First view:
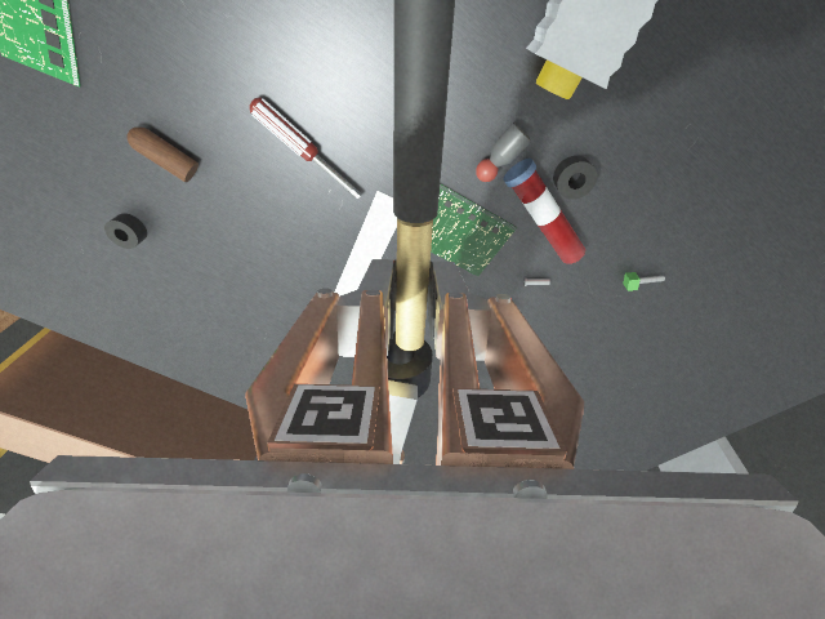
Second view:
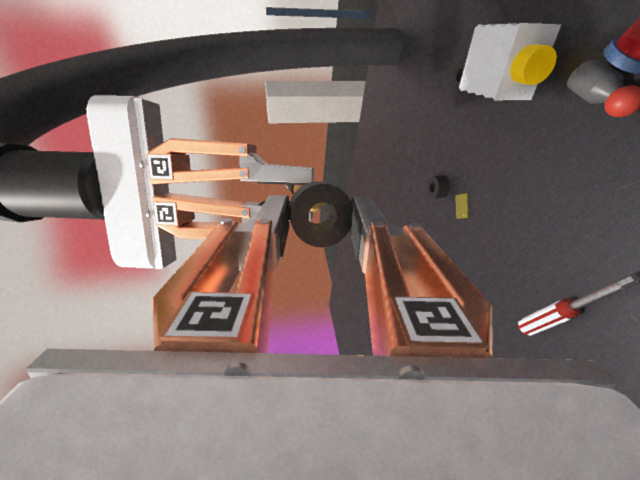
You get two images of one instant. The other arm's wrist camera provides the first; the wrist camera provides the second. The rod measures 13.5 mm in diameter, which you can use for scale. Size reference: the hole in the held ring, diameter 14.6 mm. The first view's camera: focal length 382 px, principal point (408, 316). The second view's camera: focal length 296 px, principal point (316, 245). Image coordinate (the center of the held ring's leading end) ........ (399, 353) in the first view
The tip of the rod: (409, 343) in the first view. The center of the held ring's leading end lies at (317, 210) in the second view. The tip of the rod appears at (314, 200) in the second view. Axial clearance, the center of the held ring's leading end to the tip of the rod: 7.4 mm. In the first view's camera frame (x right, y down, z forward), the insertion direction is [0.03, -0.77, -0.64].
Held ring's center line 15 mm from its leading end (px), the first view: (399, 373)
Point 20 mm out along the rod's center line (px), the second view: (320, 205)
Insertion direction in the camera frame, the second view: [-0.16, -0.28, 0.95]
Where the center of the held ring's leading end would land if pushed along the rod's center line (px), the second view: (315, 208)
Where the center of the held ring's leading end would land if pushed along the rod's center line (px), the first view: (399, 342)
